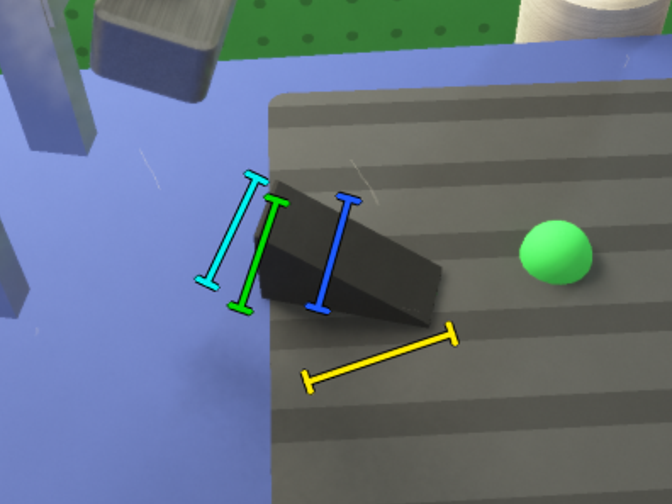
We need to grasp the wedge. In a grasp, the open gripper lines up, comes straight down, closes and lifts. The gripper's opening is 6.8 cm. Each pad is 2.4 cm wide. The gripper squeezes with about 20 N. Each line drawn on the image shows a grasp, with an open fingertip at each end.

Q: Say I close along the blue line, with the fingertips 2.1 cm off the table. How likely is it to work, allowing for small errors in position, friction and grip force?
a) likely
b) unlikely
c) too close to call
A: a
